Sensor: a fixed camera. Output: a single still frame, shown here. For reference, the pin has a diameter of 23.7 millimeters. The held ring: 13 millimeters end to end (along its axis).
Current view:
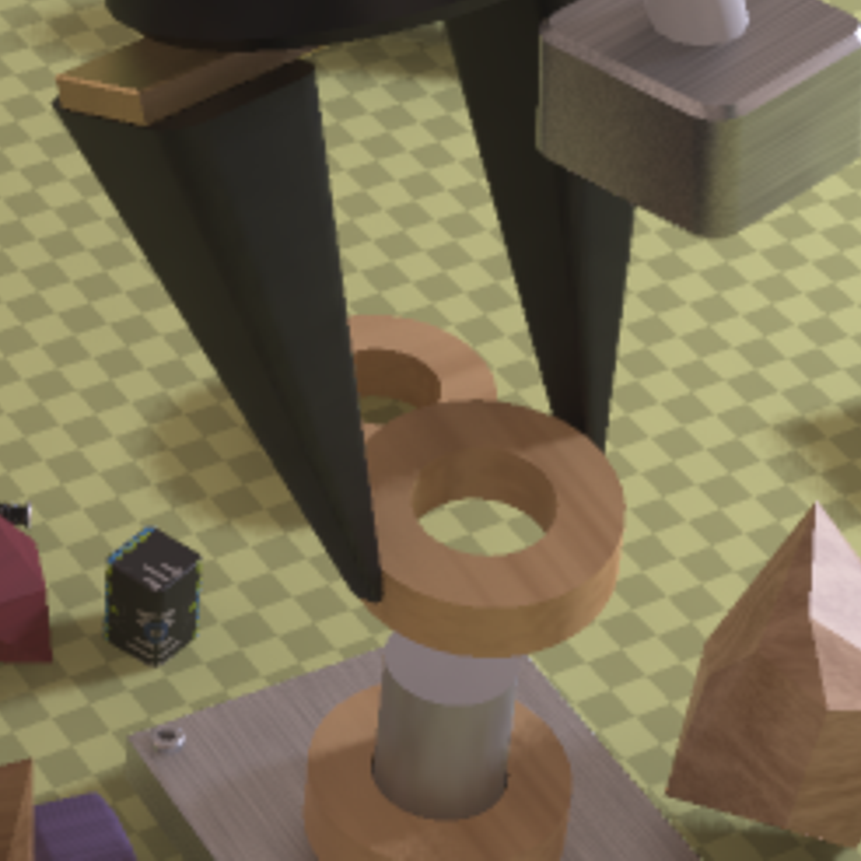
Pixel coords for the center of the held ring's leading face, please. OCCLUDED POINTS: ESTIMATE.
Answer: [479, 552]

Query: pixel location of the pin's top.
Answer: [451, 657]

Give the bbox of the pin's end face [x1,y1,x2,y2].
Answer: [384, 611, 519, 705]

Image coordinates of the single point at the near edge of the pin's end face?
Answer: [446, 704]

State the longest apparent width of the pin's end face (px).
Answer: 136

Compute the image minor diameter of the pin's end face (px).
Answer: 93

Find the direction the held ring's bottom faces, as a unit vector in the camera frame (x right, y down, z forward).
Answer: [0.01, 0.76, 0.65]

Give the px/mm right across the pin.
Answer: 5.8

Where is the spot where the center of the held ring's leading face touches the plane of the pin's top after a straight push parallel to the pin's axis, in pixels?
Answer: [466, 669]

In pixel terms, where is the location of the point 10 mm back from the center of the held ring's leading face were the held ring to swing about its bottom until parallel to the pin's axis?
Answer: [484, 508]

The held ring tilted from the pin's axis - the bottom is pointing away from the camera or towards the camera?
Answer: away

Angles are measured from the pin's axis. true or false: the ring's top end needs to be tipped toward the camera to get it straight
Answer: false
